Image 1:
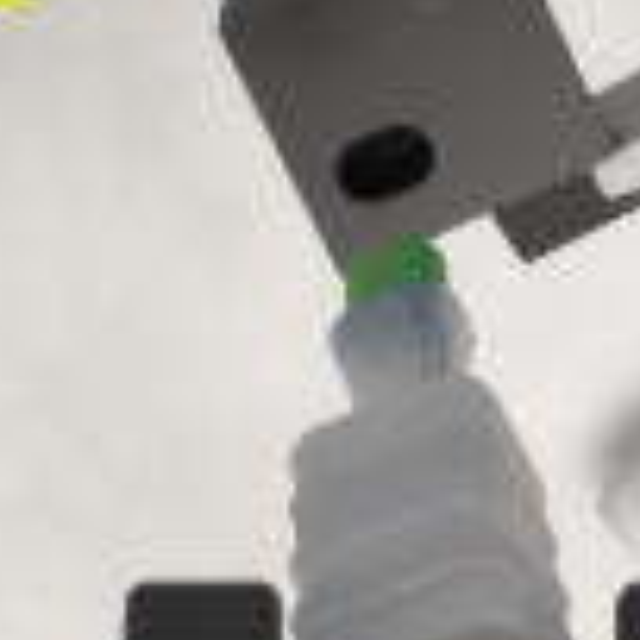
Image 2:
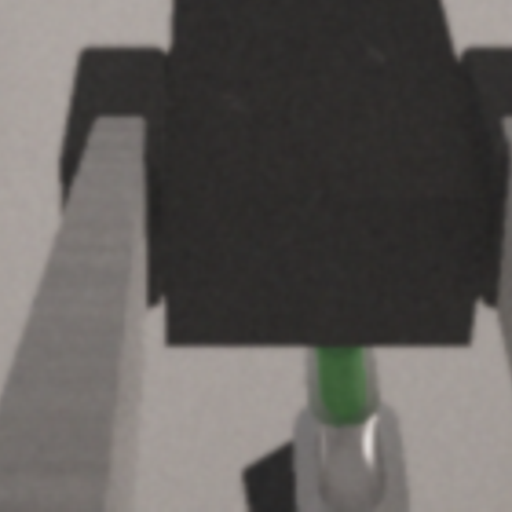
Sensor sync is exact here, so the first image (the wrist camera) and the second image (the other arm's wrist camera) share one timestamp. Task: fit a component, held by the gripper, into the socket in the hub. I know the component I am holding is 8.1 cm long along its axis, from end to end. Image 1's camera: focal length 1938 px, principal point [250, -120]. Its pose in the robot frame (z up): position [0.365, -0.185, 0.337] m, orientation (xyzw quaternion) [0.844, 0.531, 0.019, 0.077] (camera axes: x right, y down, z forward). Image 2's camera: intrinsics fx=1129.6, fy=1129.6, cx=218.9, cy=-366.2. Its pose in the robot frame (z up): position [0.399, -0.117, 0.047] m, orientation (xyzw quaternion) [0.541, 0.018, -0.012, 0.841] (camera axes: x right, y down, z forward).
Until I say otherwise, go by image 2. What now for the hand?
Tilt the component's tail end 6° left and 3° closer to the camera, pivoting on its tip. Then guide it straight in.

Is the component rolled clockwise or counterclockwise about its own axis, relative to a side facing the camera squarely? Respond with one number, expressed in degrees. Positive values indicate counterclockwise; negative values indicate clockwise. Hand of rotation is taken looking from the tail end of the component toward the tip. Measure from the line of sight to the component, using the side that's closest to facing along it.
0
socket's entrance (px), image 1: [384, 164]
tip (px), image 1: [394, 272]
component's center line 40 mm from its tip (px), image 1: [428, 570]
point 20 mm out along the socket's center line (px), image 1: [393, 238]
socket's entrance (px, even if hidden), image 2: [349, 156]
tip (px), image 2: [336, 321]
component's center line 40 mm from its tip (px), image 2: [353, 503]
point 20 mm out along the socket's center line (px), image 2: [341, 278]
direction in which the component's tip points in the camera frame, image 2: [-0.10, -0.89, -0.44]
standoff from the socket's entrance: 28 mm
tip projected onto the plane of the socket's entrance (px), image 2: [347, 154]
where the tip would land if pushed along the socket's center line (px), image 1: [382, 163]
